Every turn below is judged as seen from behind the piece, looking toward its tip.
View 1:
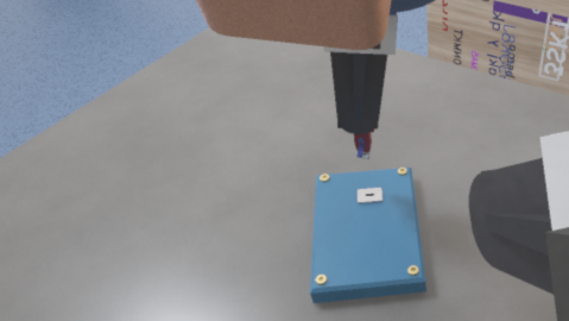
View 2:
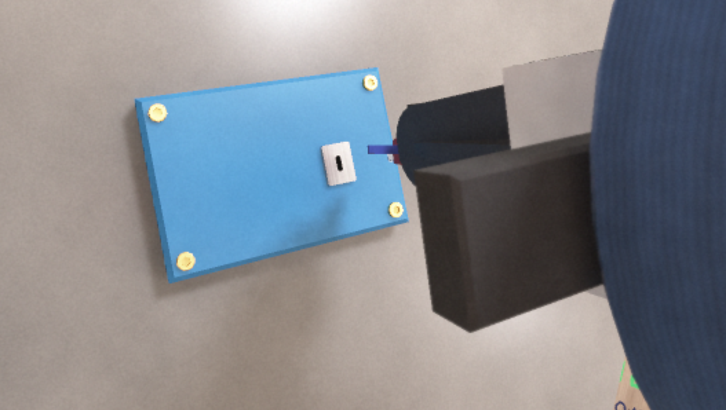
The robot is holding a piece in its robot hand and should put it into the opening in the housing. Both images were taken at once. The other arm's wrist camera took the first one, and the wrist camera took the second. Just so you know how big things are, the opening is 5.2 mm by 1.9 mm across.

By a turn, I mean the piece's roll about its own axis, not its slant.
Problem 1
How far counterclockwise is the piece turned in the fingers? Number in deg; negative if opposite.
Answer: -11
